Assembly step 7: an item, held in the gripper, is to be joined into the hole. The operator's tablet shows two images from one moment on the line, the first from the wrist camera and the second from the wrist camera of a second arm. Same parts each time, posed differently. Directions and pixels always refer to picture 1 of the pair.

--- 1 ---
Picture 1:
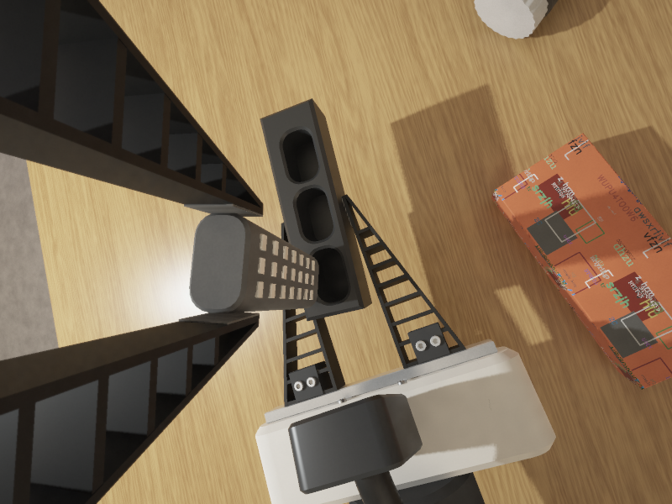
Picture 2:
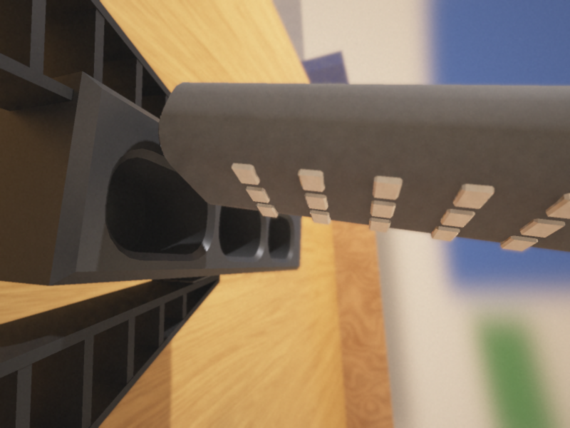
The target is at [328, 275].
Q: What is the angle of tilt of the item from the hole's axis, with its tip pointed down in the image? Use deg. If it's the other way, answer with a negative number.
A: 5
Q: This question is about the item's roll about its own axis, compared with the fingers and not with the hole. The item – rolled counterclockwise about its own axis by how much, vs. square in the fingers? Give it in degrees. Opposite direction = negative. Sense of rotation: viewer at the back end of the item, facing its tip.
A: 0
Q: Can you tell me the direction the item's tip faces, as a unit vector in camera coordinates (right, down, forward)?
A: [0.16, 0.14, 0.98]
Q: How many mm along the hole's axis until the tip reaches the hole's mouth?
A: 5 mm

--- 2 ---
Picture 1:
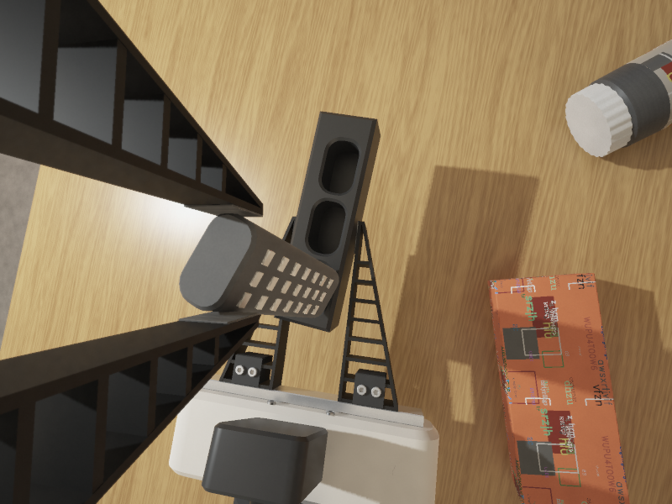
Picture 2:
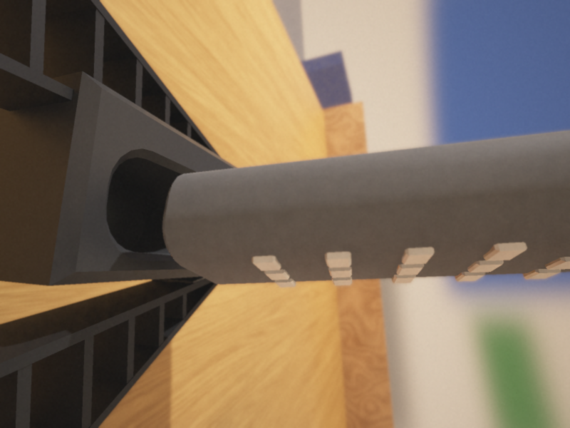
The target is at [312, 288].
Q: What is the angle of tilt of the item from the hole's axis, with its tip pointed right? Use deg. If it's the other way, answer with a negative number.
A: 3
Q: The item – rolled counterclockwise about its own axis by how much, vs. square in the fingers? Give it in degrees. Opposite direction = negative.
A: -26
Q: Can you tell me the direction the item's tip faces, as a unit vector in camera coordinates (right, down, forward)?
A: [0.25, 0.20, 0.95]
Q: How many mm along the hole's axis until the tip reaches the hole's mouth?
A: 8 mm

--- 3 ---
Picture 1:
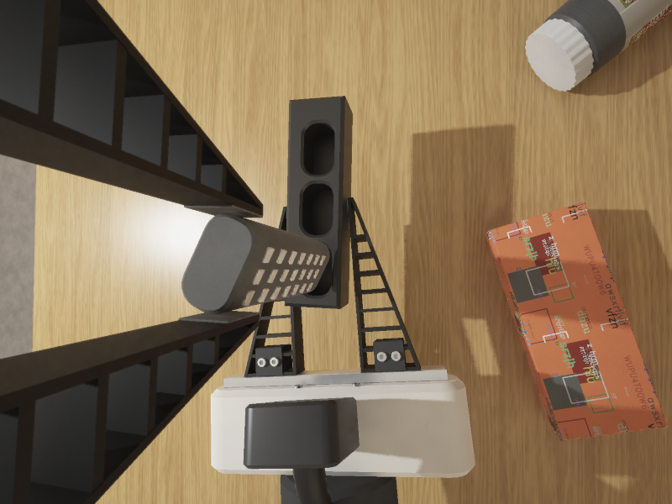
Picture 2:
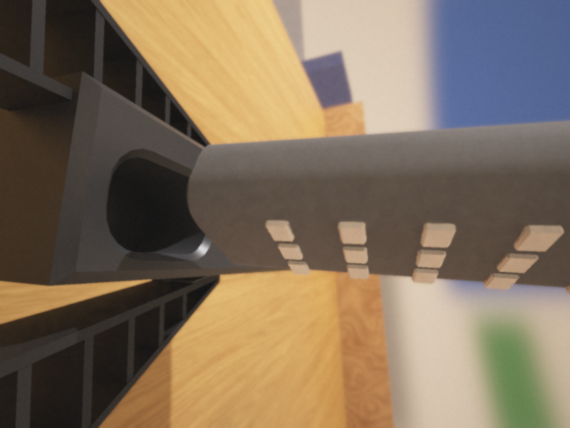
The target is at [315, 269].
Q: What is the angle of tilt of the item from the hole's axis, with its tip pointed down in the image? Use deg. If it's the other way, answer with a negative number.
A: 2
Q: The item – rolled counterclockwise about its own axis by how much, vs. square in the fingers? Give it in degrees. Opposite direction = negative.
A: -24
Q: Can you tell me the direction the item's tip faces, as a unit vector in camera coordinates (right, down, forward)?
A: [0.20, 0.05, 0.98]
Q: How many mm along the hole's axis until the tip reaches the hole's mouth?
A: 12 mm

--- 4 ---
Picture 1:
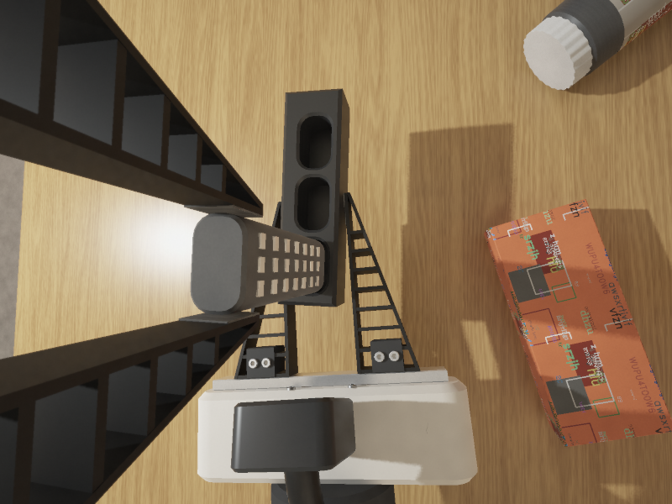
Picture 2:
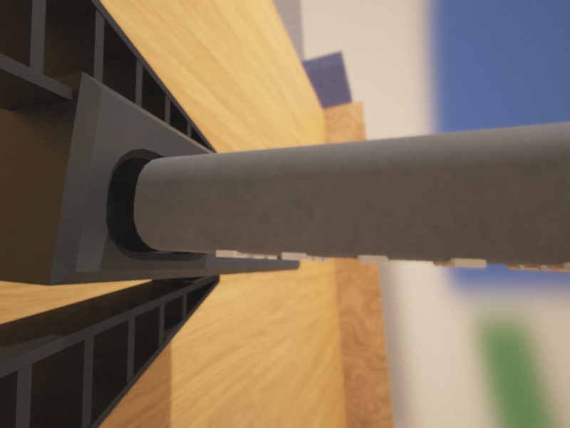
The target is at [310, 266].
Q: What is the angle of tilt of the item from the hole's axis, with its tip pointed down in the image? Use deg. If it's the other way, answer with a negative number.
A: 0
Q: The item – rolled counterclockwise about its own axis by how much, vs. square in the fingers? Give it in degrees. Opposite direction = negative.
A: 0
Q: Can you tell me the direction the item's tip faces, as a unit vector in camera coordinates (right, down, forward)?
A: [0.20, 0.05, 0.98]
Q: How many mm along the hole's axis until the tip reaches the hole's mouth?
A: 3 mm

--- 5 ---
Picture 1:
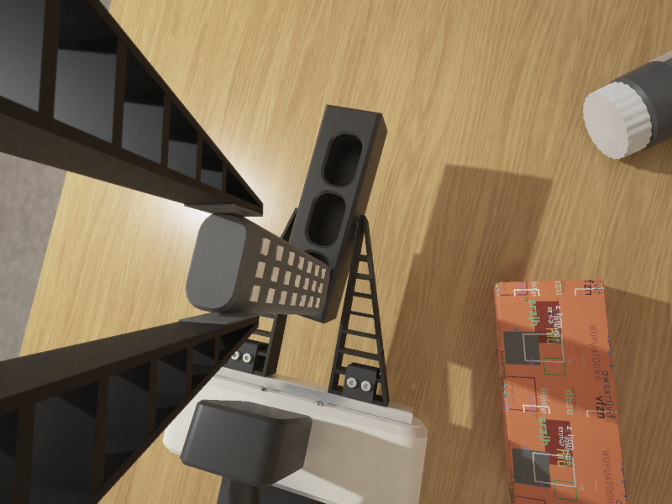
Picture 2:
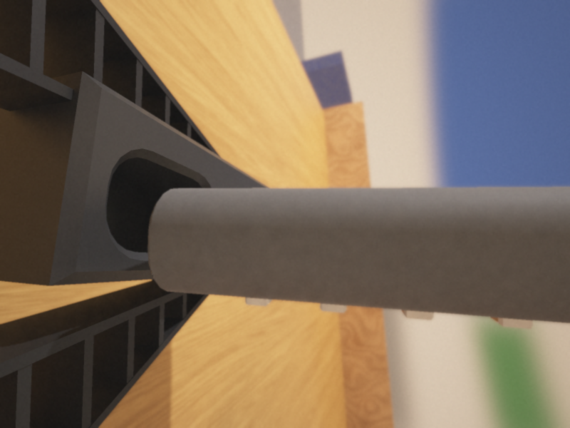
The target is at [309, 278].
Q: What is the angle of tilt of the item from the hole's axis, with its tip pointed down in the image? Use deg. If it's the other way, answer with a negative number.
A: 6
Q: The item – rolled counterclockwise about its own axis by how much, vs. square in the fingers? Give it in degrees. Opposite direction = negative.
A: -7
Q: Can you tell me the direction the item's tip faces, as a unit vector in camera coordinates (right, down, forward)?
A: [0.22, 0.18, 0.96]
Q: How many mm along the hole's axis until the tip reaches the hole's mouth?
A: 8 mm

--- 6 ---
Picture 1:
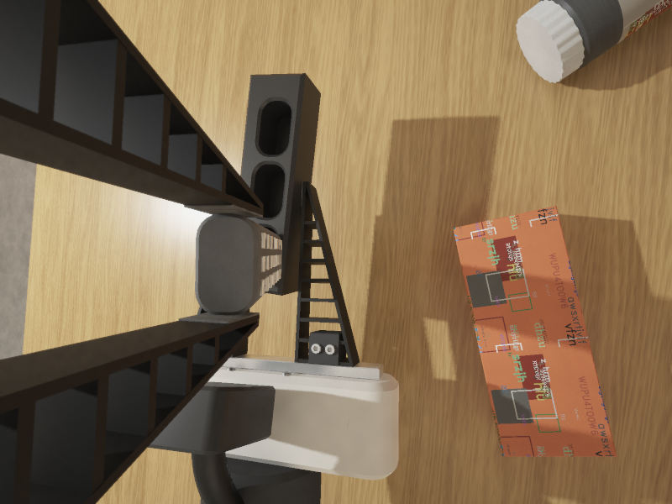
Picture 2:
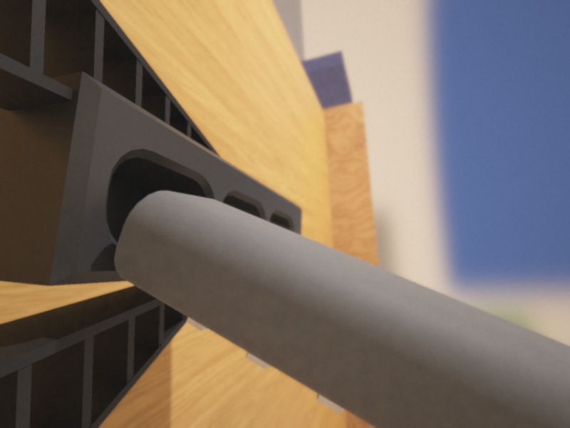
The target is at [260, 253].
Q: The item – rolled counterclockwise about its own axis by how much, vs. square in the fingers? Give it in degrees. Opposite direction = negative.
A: 1
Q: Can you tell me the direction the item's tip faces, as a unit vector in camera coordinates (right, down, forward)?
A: [-0.08, 0.00, 1.00]
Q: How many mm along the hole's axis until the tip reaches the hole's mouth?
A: 3 mm
